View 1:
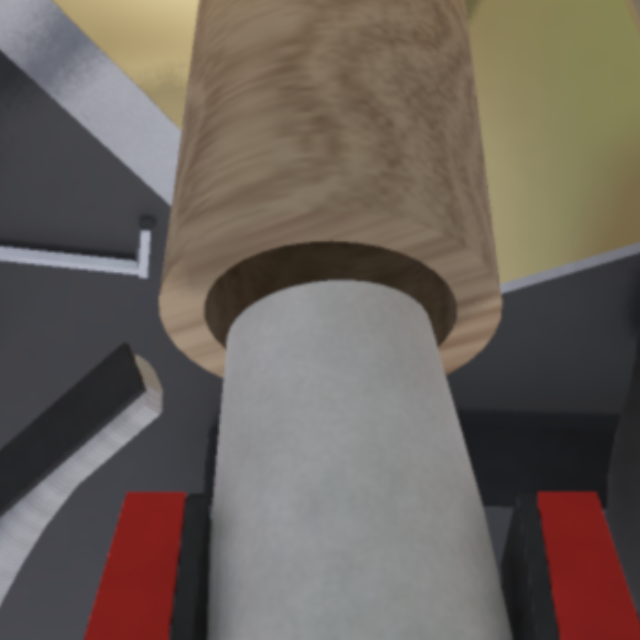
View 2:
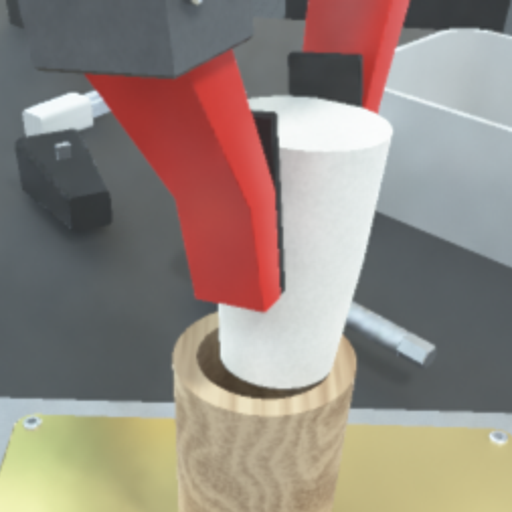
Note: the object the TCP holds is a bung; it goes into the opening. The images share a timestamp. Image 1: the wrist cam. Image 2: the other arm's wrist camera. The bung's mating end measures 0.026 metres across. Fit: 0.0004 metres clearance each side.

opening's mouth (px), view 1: (330, 317)
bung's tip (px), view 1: (329, 339)
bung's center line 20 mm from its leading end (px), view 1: (346, 518)
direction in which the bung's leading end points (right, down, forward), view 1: [-0.09, -0.77, 0.63]
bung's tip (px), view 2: (276, 356)
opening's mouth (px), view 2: (264, 356)
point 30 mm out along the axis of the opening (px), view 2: (274, 212)
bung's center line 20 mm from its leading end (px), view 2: (288, 260)
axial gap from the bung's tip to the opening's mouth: 1.1 mm
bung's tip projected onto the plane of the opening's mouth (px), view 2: (276, 361)
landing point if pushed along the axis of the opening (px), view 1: (329, 330)
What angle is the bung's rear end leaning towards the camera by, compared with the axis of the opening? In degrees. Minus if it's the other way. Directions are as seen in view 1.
0.1
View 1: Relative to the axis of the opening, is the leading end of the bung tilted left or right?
left
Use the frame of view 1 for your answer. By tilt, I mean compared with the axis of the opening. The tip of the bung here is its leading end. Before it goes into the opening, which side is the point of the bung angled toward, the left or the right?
It's angled toward the left.
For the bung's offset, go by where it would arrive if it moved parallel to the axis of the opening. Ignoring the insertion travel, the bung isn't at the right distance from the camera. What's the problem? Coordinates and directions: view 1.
It's too far from the camera.
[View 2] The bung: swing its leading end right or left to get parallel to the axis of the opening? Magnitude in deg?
2.1° right
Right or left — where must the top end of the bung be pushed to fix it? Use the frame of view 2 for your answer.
It must be pushed to the left.
